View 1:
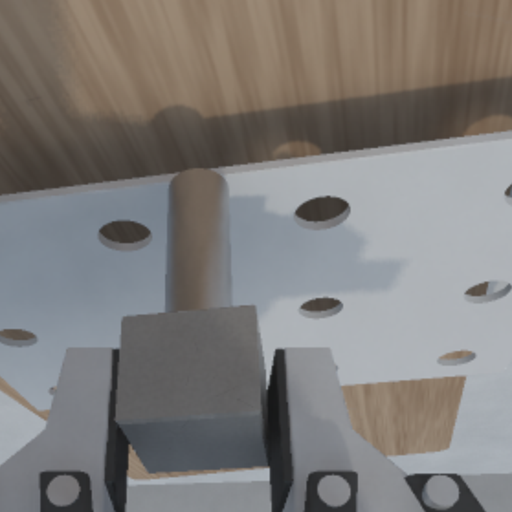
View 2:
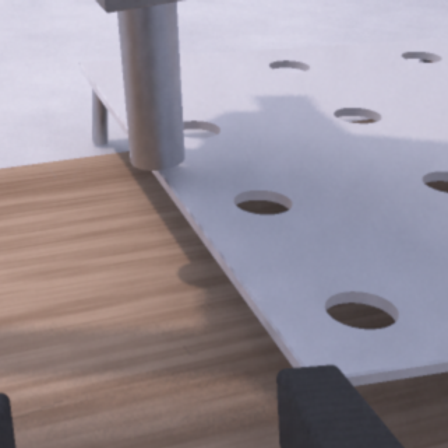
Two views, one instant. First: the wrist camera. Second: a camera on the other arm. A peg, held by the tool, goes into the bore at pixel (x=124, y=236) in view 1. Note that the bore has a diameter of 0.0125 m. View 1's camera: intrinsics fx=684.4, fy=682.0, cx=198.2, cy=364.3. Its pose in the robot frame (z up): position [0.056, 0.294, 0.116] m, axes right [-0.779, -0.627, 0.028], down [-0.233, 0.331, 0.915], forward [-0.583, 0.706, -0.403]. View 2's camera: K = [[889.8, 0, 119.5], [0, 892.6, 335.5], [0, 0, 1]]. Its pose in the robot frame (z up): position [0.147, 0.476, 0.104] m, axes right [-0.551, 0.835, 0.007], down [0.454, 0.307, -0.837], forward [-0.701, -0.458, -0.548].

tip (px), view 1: x=198, y=190
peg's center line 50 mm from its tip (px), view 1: x=198, y=414
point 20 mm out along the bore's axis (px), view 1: x=123, y=312
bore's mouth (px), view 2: x=262, y=202
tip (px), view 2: x=157, y=158
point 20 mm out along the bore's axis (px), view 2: x=272, y=110
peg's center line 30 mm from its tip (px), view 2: x=148, y=23
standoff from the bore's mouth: 0.0036 m
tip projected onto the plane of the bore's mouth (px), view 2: x=157, y=173
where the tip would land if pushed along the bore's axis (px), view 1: x=198, y=176

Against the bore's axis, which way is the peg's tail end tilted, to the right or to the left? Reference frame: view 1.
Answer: left

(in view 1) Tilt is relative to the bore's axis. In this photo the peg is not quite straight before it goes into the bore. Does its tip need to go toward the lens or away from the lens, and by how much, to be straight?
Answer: Toward the lens, 6°

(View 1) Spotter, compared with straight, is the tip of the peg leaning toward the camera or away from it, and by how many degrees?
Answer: Away from the camera, 6°

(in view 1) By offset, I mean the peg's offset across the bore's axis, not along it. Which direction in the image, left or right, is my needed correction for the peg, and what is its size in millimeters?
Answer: Left, 15.9 mm

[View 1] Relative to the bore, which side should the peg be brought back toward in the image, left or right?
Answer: Left

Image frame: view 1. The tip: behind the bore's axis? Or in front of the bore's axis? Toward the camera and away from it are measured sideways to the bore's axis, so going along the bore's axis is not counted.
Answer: in front

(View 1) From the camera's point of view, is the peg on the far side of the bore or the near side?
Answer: The near side

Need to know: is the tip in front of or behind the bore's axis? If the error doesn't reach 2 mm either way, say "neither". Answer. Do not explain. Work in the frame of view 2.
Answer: behind

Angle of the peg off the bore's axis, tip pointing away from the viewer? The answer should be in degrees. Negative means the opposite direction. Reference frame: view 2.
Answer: +3

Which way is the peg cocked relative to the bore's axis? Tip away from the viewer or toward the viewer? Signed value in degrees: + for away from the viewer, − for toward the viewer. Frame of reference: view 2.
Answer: +3
